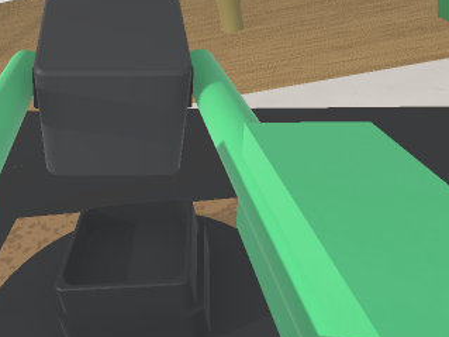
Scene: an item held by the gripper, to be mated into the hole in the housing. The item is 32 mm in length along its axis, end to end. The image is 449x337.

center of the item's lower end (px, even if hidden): [112, 128]
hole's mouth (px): [128, 239]

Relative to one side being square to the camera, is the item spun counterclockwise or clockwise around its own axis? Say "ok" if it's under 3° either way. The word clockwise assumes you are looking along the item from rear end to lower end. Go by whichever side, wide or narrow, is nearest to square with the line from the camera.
ok

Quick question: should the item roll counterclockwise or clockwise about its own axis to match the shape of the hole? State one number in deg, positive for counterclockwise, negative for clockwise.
-7

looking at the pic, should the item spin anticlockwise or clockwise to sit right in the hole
clockwise
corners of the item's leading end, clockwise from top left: [58, 90], [166, 89], [177, 174], [48, 174]
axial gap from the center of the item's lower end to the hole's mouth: 38.9 mm
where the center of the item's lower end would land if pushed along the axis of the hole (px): [144, 247]
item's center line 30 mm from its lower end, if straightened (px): [83, 18]

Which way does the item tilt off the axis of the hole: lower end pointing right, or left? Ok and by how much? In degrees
left, 10°

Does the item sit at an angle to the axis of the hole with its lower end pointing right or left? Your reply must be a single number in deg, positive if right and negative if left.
-10

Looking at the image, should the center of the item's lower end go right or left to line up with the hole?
left

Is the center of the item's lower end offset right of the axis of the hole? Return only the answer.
yes

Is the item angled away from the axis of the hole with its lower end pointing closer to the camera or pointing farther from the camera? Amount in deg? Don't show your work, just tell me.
farther, 21°

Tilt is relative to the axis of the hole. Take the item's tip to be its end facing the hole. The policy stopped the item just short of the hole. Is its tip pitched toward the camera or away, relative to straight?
Its tip is pitched away from the camera.

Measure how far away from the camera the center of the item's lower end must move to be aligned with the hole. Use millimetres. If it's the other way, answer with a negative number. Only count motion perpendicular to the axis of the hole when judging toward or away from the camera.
5.7

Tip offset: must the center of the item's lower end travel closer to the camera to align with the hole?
no
